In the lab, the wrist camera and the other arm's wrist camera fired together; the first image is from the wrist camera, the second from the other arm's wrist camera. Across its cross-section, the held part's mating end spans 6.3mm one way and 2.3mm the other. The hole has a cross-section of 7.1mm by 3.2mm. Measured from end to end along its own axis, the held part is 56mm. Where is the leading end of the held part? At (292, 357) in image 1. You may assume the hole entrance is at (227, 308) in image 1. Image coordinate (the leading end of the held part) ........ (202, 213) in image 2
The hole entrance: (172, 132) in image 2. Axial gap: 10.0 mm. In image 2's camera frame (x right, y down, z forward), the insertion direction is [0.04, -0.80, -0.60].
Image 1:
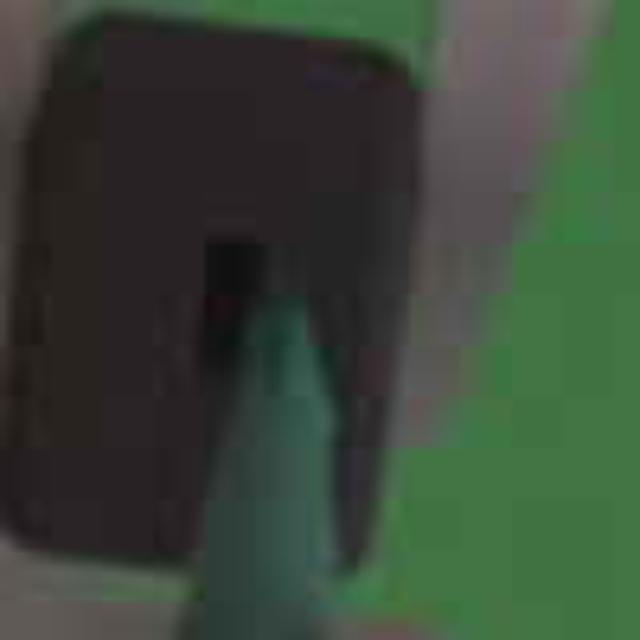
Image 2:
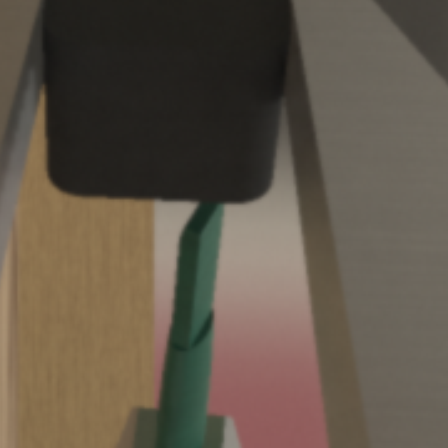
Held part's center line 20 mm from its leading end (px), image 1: (276, 495)
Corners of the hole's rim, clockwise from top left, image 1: (204, 236), (267, 244), (250, 379), (188, 372)
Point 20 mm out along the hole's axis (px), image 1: (212, 432)
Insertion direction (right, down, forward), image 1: [0.03, -0.39, 0.92]
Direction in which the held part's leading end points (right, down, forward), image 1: [0.04, -0.39, 0.92]
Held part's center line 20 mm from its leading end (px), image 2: (189, 340)
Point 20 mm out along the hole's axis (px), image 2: (165, 272)
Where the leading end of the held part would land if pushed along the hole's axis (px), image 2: (208, 140)
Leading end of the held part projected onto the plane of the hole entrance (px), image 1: (296, 300)

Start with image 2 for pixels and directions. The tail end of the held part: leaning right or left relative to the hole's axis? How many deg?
1 deg left

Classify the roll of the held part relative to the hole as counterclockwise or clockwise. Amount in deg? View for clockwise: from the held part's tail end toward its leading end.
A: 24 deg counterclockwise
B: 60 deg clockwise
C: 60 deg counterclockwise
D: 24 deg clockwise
A

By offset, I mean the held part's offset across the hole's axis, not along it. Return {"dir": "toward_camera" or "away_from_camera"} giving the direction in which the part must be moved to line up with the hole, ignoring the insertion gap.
{"dir": "away_from_camera"}

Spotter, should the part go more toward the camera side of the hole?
No
